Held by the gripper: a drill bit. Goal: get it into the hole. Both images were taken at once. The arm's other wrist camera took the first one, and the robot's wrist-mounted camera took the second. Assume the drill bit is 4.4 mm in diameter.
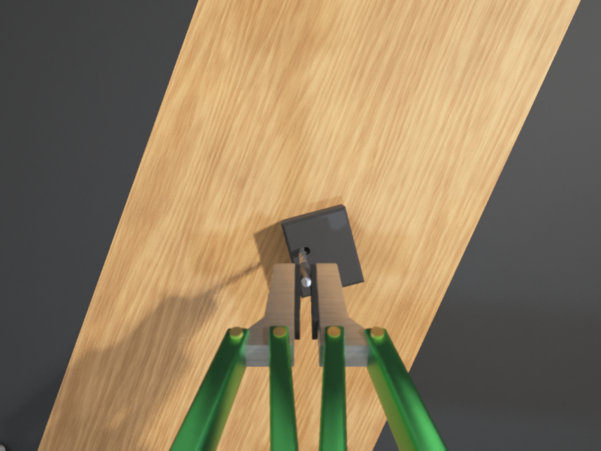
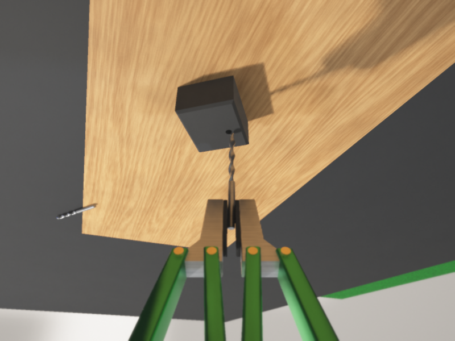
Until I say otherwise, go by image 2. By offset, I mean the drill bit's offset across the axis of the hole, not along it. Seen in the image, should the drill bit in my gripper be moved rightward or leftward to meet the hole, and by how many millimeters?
Leftward, 2 mm
